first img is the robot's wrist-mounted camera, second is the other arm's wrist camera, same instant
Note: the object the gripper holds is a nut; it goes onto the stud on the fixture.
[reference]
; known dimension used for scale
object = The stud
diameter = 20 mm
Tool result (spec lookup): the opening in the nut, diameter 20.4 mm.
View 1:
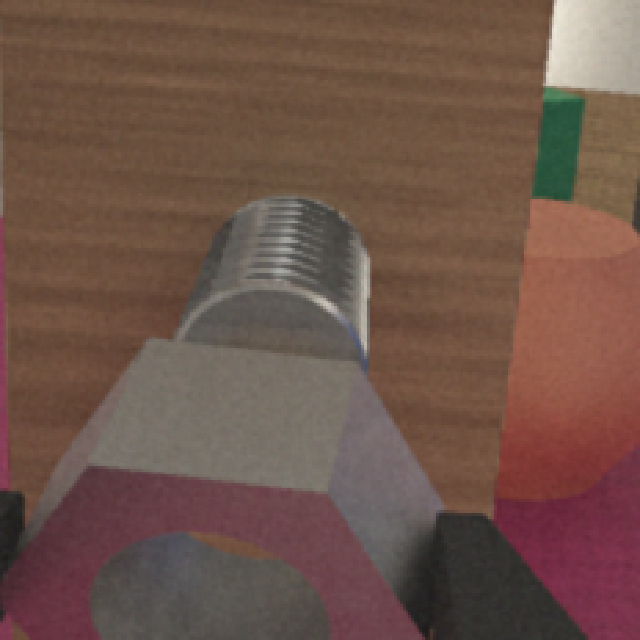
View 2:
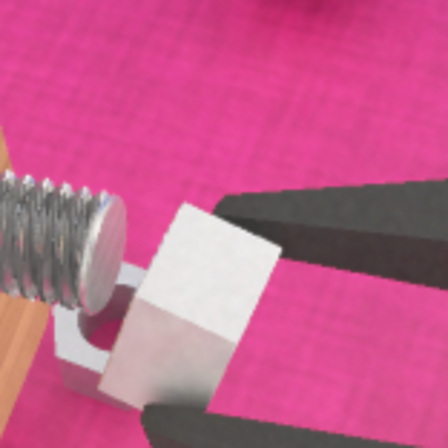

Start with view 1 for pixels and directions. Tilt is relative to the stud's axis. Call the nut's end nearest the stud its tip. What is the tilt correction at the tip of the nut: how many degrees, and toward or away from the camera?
14° away from the camera
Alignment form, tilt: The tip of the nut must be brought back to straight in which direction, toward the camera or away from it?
The tip must be brought back 14° away from the camera.
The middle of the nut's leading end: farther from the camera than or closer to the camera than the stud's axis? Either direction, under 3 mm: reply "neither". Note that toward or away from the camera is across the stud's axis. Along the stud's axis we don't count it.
Farther
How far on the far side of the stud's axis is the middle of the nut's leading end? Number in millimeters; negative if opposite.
9
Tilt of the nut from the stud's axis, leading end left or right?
Right
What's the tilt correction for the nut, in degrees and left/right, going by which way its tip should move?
5° left
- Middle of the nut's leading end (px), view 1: (253, 482)
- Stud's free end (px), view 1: (268, 376)
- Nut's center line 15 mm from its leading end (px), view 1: (215, 602)
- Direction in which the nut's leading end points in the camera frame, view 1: [0.05, -0.54, 0.84]
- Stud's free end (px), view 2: (108, 256)
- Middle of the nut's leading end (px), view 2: (144, 296)
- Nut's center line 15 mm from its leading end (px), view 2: (227, 335)
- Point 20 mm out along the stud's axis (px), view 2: (230, 283)
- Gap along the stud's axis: 5 mm
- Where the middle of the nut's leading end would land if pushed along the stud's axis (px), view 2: (113, 289)
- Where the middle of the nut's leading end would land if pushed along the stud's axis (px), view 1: (258, 455)
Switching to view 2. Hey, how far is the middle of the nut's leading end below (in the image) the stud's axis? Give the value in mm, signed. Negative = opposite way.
5
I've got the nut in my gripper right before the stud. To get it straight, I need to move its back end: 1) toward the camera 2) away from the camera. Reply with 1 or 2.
1
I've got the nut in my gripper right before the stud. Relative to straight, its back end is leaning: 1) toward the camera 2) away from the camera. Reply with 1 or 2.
2
